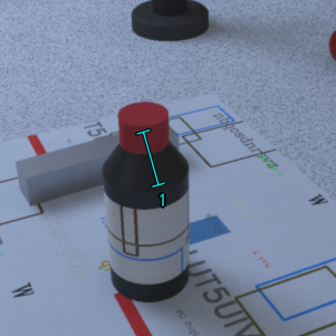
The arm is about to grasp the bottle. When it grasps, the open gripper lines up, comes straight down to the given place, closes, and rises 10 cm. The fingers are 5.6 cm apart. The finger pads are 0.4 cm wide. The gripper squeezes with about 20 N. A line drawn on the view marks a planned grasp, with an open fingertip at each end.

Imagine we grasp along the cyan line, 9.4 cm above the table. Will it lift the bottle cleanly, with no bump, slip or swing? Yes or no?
Yes
